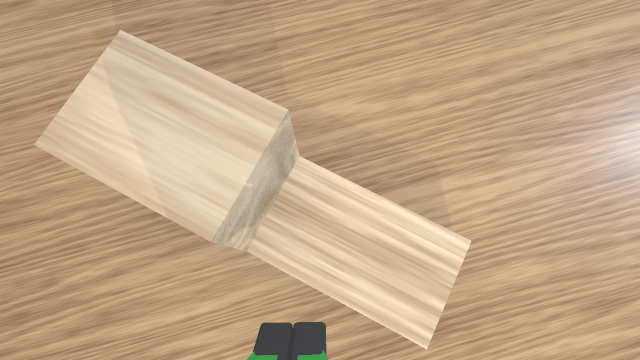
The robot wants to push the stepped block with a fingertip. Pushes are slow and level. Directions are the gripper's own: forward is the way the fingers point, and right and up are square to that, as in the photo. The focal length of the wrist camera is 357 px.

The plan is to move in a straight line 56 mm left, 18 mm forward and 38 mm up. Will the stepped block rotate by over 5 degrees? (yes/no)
no
